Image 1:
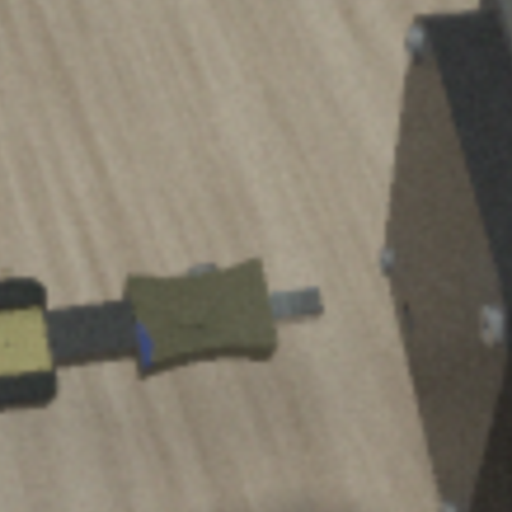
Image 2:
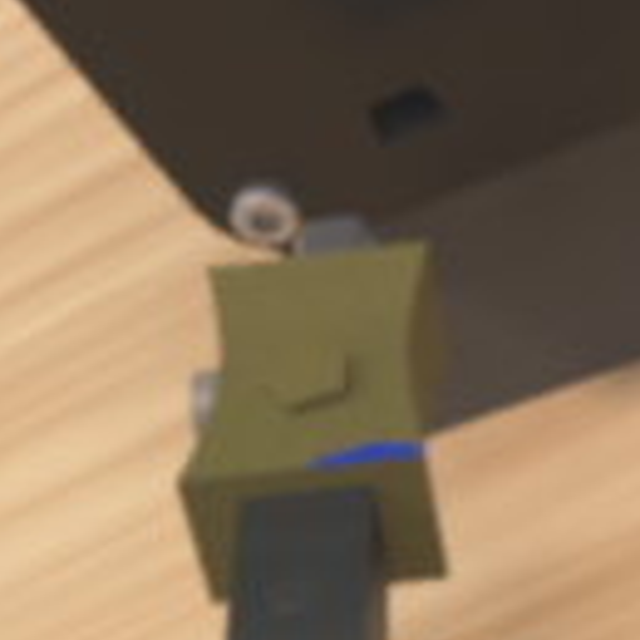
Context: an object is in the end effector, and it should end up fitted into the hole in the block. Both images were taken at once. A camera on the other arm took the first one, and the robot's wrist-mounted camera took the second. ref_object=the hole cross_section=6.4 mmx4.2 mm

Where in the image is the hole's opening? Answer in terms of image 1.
(408, 318)
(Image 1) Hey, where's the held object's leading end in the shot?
(319, 301)
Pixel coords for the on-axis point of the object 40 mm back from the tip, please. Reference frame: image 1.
(77, 336)
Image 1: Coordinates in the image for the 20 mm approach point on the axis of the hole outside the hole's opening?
(289, 330)
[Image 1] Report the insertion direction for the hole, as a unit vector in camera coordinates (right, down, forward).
[0.98, -0.11, 0.13]
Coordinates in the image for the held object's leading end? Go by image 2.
(334, 237)
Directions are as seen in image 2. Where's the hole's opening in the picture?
(406, 115)
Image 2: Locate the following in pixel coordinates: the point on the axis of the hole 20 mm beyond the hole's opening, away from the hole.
(388, 288)
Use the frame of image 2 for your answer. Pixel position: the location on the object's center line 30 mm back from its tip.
(316, 519)
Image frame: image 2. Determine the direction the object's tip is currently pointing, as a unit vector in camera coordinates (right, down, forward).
[-0.04, -0.62, 0.79]
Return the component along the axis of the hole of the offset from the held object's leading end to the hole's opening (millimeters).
14.4 mm
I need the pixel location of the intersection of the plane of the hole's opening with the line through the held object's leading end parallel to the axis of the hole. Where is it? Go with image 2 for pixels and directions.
(351, 116)
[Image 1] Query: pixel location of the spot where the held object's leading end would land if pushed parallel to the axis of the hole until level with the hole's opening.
(405, 293)
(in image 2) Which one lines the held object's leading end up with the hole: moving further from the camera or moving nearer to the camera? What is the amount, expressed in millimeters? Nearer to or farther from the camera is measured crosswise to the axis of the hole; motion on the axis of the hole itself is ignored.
nearer, 0.8 mm
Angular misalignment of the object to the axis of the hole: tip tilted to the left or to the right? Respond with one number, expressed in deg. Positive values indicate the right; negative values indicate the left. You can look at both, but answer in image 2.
-3
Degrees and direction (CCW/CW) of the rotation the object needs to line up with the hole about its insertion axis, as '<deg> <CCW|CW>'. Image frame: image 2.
21 CCW
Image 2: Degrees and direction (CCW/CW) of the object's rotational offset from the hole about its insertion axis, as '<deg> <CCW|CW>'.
21 CW
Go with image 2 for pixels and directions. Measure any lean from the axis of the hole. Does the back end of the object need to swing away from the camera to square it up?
Yes
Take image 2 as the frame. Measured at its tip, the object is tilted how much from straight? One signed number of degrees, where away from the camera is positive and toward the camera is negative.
+6°
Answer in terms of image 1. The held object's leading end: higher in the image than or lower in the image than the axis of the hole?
higher
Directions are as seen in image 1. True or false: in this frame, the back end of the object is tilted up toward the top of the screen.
False
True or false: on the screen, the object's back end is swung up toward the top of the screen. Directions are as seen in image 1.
False
